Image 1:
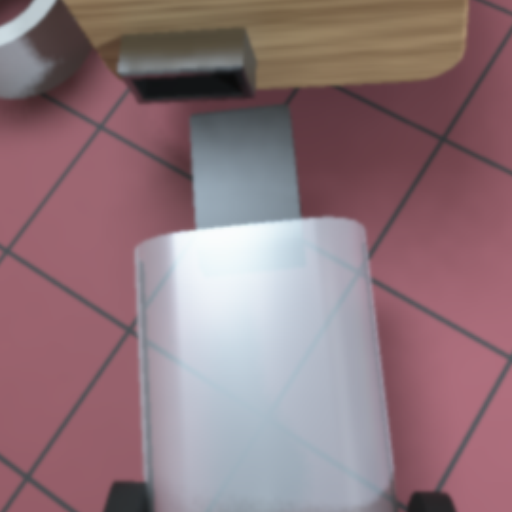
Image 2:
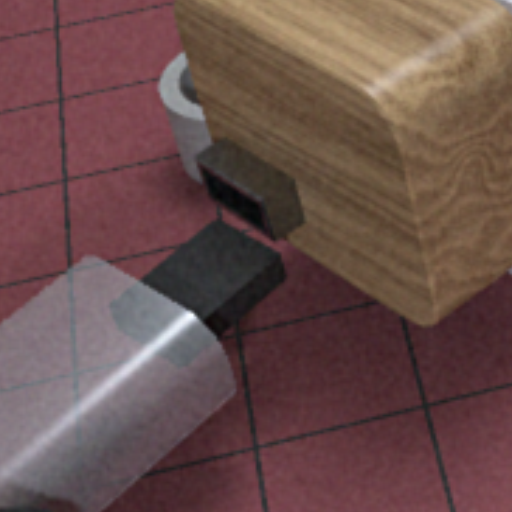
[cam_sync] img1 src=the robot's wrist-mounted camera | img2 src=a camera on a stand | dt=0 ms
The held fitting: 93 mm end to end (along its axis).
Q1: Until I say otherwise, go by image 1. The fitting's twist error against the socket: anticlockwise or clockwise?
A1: The twist error is clockwise.

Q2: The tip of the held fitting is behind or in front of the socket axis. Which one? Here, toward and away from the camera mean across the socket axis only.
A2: behind

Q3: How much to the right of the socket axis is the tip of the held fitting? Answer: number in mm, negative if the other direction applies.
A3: 8.4

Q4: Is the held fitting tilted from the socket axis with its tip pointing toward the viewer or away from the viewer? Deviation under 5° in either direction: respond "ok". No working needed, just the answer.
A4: ok

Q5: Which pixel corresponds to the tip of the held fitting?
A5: (241, 116)

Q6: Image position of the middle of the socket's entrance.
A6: (188, 87)

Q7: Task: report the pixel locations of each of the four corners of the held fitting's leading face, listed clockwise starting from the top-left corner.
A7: (192, 113), (286, 103), (289, 119), (198, 129)

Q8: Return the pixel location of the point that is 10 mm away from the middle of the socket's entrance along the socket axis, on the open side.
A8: (183, 146)

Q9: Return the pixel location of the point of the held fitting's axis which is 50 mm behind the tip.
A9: (268, 445)

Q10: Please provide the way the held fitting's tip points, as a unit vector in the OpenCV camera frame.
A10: [-0.10, -0.94, 0.32]

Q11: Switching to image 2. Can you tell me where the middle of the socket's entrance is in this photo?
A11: (233, 199)

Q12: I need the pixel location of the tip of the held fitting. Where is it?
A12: (252, 247)

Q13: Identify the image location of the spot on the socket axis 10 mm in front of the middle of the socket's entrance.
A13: (185, 230)

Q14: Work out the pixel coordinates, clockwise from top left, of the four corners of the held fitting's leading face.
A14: (218, 218), (280, 252), (286, 276), (225, 241)

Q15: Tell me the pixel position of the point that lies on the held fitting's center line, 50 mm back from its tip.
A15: (21, 440)

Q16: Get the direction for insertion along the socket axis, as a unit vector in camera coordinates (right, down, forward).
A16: [0.68, -0.54, 0.50]

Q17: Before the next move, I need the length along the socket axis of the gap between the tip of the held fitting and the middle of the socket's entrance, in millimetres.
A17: 3.0 mm

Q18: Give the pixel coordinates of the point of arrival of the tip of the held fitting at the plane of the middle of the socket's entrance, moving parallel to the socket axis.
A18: (266, 237)

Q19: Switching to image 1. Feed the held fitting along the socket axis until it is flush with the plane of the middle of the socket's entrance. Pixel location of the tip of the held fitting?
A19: (242, 99)
